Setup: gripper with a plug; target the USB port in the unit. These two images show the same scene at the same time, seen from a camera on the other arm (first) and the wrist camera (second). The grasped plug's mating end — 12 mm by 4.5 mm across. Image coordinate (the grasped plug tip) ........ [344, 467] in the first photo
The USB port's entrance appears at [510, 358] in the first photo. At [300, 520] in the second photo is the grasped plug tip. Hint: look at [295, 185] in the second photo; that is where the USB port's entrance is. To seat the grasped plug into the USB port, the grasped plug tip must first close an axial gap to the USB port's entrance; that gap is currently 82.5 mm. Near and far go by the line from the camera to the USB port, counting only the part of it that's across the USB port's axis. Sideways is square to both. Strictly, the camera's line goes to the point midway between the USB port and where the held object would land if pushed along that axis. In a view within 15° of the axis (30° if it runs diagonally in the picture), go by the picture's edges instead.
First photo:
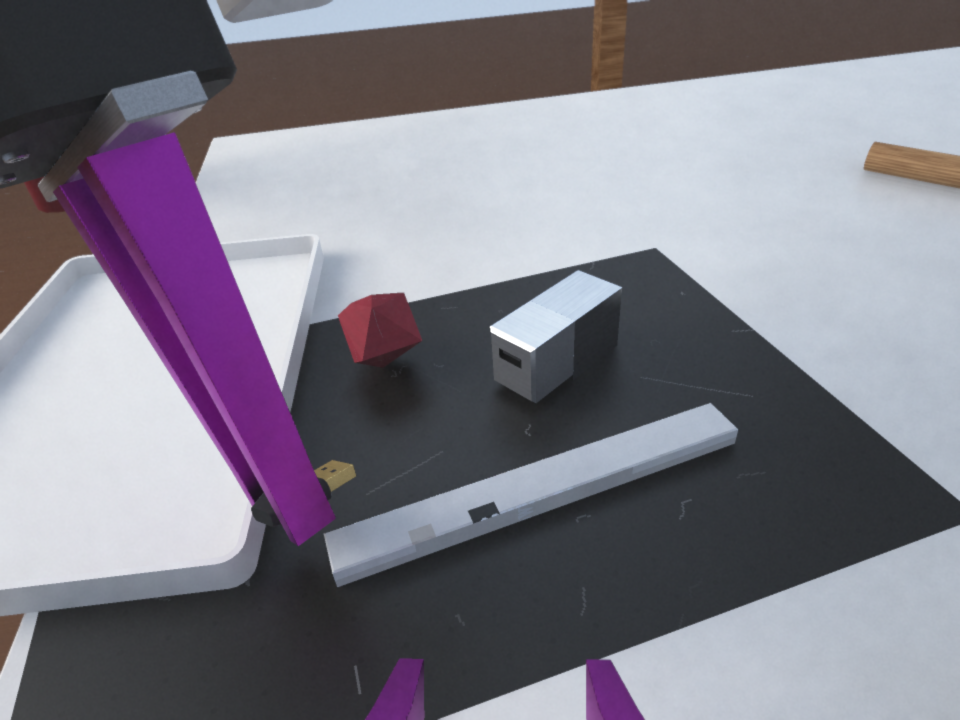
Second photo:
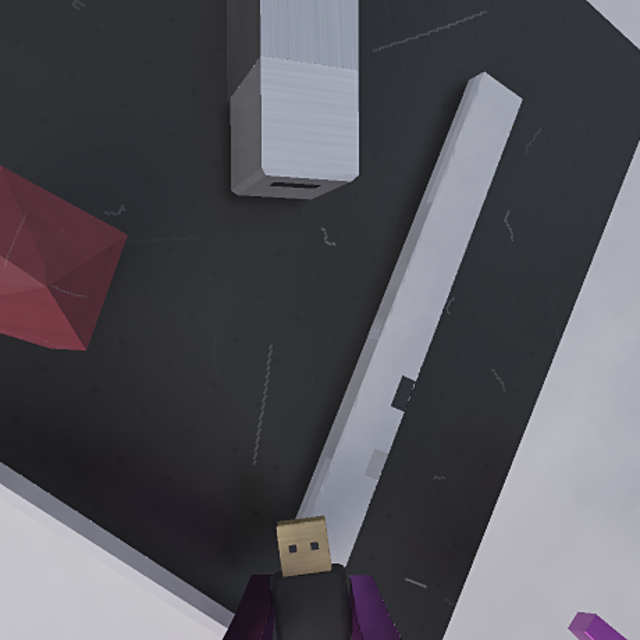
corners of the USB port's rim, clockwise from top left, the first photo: [498, 347], [521, 359], [521, 369], [499, 357]
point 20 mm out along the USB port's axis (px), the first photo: [475, 382]
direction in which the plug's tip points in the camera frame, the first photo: [0.64, -0.35, 0.69]
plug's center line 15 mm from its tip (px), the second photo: [309, 584]
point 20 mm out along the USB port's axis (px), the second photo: [295, 266]
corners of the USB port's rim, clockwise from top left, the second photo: [268, 185], [274, 181], [322, 185], [314, 188]
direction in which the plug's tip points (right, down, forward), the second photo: [-0.14, -0.98, 0.13]
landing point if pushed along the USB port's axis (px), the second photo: [298, 183]
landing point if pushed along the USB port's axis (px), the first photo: [509, 353]
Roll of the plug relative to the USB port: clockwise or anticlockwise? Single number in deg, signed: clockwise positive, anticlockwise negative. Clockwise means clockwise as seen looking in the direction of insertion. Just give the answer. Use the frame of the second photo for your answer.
-22
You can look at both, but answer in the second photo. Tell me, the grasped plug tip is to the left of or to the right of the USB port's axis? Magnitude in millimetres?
0.8 mm right
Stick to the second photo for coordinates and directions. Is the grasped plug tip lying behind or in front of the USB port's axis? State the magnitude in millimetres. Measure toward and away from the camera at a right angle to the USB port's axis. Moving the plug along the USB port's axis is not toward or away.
2.3 mm in front
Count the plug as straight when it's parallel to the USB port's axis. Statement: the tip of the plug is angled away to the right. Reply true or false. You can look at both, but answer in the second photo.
false
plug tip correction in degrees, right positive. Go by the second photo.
7
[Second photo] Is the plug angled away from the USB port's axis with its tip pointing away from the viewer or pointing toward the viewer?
away
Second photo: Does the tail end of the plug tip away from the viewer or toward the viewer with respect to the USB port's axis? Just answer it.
toward
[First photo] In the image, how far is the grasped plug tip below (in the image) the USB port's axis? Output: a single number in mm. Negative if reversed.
-1.7
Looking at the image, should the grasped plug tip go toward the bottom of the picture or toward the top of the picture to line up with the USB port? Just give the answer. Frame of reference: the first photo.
down
